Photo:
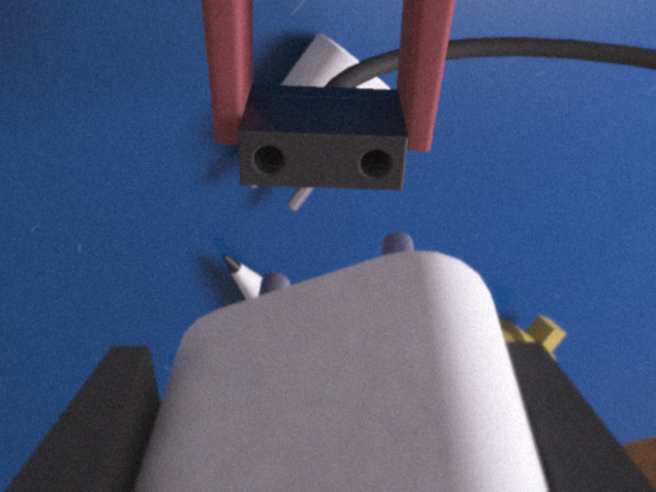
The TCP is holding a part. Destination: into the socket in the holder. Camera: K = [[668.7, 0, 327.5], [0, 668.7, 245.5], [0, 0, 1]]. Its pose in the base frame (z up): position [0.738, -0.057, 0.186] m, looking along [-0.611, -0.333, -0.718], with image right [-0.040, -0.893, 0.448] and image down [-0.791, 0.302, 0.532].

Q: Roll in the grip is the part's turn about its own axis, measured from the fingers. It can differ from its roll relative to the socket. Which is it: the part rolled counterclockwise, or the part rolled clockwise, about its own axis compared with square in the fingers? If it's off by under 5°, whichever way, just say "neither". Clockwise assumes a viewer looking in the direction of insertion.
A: Counterclockwise
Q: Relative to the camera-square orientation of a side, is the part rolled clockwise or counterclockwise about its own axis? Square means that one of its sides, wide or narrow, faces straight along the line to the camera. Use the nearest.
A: Counterclockwise
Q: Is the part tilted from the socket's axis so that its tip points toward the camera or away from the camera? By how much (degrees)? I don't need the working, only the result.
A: Toward, 0.2°
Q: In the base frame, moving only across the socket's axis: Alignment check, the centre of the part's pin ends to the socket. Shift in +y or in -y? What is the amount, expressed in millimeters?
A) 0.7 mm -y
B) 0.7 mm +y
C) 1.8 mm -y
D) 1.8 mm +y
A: D
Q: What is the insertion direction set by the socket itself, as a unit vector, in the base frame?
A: [-0.07, -0.45, -0.89]
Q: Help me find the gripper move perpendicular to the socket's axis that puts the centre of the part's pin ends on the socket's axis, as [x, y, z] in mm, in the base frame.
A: [2.1, 1.8, -1.1]
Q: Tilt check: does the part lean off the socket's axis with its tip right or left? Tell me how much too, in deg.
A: Right, 1.1°
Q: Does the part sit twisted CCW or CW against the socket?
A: It sits twisted 24.8° CCW.
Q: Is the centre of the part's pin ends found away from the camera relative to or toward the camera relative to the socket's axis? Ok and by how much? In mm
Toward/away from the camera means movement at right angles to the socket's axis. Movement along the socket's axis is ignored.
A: Away, 2.0 mm
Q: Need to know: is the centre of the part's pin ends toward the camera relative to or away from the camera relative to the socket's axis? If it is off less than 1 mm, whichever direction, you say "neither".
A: Away
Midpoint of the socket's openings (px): (322, 162)
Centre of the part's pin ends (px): (334, 262)
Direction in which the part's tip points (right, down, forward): [0.03, -0.55, 0.83]
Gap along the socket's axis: 28.2 mm
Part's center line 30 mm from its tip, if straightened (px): (334, 423)
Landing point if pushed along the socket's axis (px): (334, 172)
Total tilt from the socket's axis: 1.1°
